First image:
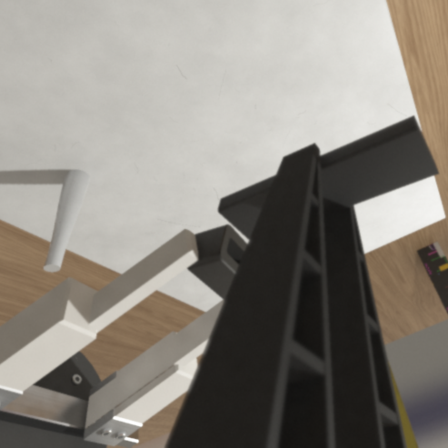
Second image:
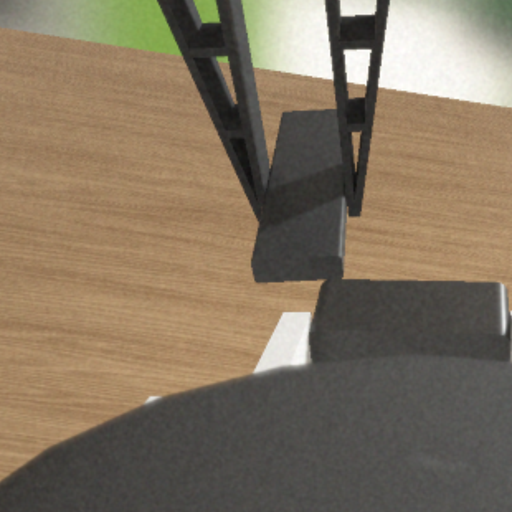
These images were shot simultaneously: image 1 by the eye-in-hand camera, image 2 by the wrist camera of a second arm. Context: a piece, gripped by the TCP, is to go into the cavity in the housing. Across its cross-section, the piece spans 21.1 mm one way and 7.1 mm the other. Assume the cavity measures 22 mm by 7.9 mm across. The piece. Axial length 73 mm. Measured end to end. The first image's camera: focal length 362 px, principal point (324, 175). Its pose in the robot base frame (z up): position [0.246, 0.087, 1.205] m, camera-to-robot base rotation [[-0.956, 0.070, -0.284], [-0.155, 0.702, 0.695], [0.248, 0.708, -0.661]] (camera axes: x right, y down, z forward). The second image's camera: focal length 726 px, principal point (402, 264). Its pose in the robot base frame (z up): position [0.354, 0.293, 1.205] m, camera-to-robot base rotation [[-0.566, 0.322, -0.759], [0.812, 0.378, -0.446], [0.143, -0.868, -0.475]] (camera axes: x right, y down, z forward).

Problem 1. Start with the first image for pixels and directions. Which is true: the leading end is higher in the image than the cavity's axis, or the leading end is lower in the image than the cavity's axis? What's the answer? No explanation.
Higher

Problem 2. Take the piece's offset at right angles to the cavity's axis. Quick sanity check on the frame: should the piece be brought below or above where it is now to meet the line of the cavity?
Below

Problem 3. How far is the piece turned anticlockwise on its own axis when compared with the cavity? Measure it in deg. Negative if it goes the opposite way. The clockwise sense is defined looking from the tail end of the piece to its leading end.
0

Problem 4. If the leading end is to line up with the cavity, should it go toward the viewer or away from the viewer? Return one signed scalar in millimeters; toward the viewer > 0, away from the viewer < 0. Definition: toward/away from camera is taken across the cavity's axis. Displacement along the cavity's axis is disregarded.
-16.9

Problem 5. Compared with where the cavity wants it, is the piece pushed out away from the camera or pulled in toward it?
Pulled in

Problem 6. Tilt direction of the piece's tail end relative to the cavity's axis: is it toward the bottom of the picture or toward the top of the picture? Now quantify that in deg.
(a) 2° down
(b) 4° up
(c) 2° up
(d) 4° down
b

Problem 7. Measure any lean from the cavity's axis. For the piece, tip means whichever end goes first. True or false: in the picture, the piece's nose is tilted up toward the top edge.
False

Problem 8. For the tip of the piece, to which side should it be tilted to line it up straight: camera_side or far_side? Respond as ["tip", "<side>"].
["tip", "camera_side"]

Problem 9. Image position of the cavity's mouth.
(242, 258)

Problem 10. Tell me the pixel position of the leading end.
(237, 220)

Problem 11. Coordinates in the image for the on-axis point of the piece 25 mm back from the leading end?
(294, 198)

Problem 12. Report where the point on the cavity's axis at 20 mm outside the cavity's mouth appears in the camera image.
(284, 247)

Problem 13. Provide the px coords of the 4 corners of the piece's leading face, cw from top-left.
(220, 196), (255, 229), (252, 243), (216, 211)

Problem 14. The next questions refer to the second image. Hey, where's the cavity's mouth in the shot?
(389, 308)

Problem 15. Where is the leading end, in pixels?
(297, 269)

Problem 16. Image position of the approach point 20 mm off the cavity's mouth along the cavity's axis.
(396, 251)

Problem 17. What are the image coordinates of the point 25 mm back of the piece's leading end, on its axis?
(305, 208)

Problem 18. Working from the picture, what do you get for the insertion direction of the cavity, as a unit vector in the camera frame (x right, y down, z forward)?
[-0.07, 0.63, -0.77]

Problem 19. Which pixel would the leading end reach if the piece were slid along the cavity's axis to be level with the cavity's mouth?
(287, 303)

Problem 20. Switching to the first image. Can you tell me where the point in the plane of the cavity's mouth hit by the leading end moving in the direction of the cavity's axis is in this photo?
(211, 228)

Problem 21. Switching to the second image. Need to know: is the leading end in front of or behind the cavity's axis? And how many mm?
4.7 mm behind

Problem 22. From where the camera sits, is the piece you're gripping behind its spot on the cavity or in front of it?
Behind
